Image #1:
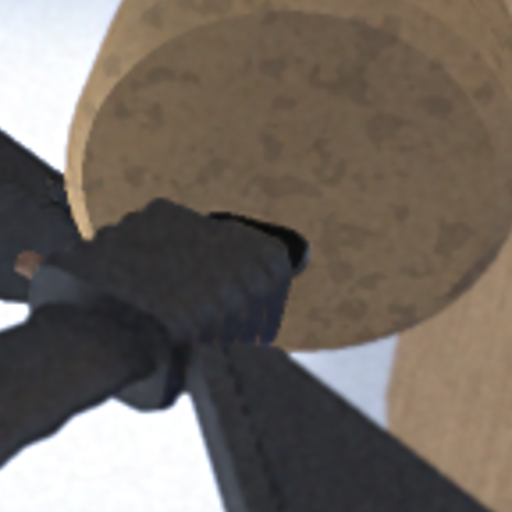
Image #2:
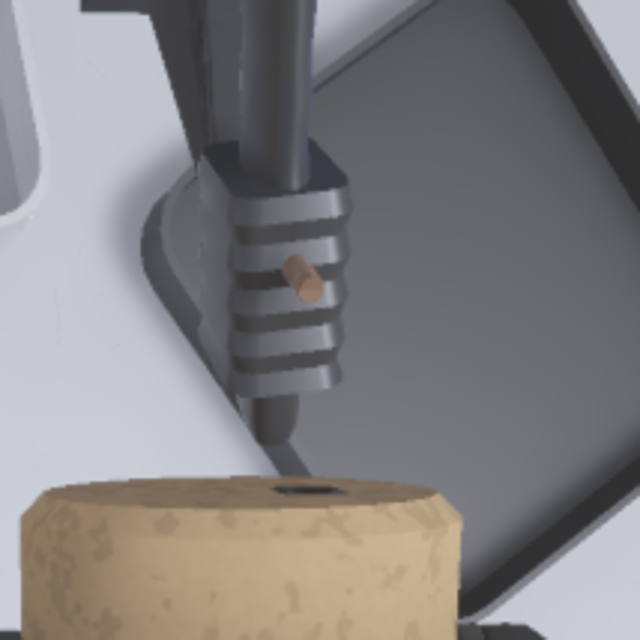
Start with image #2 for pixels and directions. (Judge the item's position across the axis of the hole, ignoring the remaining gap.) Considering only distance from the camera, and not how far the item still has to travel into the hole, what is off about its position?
It is too close to the camera
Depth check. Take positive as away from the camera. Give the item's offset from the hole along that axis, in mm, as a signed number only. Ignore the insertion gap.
-0.6
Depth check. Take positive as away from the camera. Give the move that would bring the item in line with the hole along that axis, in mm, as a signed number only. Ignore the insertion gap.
+0.6
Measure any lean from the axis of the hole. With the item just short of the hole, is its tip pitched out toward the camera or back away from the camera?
Back away from the camera
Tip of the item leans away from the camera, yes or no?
Yes
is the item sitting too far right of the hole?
no
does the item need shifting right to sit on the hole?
yes
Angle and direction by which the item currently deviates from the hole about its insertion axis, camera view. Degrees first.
6.3° counterclockwise
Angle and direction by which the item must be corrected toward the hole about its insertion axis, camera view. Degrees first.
6.3° clockwise
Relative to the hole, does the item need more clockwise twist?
Yes.
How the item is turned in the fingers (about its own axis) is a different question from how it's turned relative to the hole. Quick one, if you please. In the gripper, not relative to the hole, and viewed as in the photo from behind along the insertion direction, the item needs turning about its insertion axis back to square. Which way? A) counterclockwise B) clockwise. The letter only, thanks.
A
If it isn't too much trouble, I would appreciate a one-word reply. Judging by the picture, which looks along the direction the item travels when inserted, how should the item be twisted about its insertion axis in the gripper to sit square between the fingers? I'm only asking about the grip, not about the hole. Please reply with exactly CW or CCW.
CCW
